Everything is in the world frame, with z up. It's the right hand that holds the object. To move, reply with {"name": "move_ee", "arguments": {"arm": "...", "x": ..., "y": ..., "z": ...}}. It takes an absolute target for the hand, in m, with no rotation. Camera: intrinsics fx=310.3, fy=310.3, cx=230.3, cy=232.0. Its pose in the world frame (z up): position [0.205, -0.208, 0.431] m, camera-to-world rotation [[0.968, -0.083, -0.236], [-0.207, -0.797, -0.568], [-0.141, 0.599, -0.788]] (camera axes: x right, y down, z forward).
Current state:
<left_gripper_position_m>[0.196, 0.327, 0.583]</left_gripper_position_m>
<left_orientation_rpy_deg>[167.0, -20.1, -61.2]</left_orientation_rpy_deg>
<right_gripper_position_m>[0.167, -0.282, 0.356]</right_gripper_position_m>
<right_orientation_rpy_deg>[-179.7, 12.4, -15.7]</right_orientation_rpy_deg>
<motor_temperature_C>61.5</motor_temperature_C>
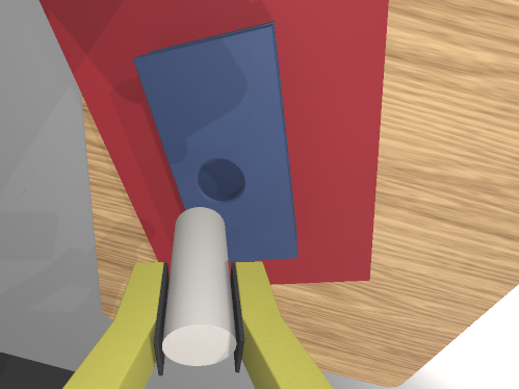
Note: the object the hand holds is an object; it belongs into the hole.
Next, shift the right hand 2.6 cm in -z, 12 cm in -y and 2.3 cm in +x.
{"name": "move_ee", "arguments": {"arm": "right", "x": 0.190, "y": -0.402, "z": 0.330}}
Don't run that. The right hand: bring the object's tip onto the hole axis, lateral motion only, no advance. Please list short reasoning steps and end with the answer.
Now at [0.167, -0.282, 0.356]
Move by [0.005, 0.006, 0.000]
x: 0.167 + 0.005 = 0.172
y: -0.282 + 0.006 = -0.276
z: 0.356 + 0.000 = 0.356
=> {"name": "move_ee", "arguments": {"arm": "right", "x": 0.172, "y": -0.276, "z": 0.356}}
